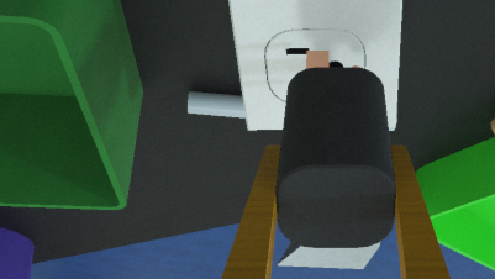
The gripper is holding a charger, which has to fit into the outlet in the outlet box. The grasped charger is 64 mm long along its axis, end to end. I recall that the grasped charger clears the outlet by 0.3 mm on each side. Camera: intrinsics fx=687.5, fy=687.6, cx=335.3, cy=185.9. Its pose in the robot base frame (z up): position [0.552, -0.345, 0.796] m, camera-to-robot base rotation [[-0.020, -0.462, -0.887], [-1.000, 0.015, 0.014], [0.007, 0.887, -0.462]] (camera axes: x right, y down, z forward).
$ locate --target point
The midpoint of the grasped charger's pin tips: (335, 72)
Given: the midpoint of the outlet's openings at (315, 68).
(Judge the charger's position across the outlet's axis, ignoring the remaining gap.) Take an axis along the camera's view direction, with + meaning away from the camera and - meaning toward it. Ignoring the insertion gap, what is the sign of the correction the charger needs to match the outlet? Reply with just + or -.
+
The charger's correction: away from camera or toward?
Away from the camera.
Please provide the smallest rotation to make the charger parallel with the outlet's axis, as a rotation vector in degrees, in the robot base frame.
[0, -7, 0]
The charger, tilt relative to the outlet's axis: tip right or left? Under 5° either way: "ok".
ok
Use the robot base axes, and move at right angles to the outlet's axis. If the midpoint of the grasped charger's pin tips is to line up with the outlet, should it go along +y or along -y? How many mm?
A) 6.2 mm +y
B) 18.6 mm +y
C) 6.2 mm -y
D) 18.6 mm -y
A
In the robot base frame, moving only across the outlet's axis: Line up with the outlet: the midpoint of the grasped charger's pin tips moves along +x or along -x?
-x
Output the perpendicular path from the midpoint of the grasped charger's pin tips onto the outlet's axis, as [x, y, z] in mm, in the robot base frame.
[-3.6, 6.2, 1.1]
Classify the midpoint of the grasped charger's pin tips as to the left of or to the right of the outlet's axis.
right
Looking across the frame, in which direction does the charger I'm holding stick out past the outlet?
To the right.
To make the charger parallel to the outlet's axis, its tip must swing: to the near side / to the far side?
near side
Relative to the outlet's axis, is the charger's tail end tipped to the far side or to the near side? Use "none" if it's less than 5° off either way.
near side
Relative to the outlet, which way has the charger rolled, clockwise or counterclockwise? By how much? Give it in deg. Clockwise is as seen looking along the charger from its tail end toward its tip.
clockwise, 1.1°
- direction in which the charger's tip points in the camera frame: [0.00, -0.61, 0.79]
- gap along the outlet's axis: 7.2 mm
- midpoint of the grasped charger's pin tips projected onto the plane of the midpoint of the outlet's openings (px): (335, 57)
